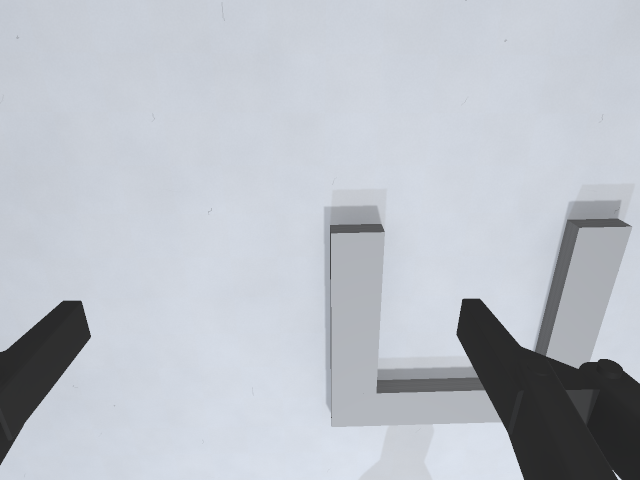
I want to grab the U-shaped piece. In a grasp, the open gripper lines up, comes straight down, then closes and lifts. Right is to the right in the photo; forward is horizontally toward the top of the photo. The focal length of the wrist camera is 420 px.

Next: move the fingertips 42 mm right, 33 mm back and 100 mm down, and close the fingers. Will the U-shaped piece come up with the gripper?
Yes
